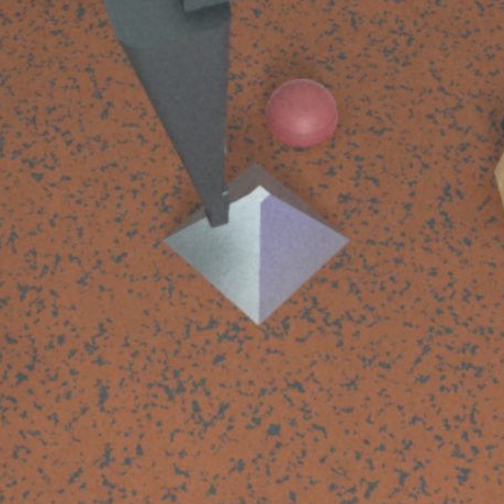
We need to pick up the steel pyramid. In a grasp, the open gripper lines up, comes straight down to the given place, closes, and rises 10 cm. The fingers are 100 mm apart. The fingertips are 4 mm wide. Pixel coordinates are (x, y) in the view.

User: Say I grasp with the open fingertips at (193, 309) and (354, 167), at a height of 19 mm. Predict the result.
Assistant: It slips out of the fingers as they lift.
